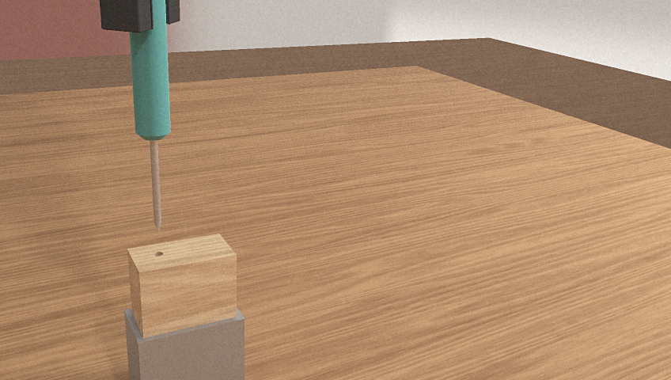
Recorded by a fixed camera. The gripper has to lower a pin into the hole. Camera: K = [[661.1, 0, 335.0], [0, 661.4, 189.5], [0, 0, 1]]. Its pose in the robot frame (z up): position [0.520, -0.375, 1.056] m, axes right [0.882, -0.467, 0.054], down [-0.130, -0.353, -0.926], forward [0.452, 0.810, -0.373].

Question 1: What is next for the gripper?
It's lined up and straight, so guide it straight in.
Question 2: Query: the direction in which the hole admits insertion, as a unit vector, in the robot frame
[0.00, 0.00, -1.00]
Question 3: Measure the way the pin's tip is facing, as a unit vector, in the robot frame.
[0.00, 0.00, -1.00]
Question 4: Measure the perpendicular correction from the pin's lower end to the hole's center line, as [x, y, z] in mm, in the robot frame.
[-0.4, -0.1, 0.0]
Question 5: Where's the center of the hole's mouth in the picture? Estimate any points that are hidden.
(158, 253)
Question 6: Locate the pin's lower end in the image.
(158, 231)
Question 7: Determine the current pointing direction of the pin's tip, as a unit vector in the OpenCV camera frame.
[-0.05, 0.93, 0.37]
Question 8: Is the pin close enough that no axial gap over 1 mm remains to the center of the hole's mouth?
No
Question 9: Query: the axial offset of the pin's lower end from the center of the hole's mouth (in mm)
8.5 mm
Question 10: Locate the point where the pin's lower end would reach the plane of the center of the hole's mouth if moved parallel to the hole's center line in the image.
(159, 253)
